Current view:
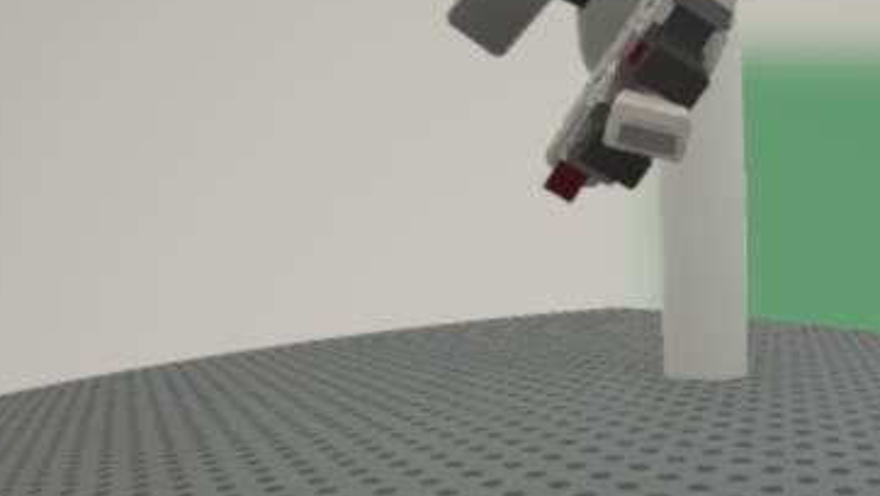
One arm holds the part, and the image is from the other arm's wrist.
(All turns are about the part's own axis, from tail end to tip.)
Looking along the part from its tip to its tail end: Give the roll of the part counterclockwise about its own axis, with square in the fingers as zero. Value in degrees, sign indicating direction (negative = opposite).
+19
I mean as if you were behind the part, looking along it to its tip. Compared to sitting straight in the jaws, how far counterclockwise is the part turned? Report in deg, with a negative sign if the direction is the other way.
-19
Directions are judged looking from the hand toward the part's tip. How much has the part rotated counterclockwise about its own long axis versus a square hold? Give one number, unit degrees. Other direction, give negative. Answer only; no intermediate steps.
-19
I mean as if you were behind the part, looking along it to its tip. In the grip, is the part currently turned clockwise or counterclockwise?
Clockwise
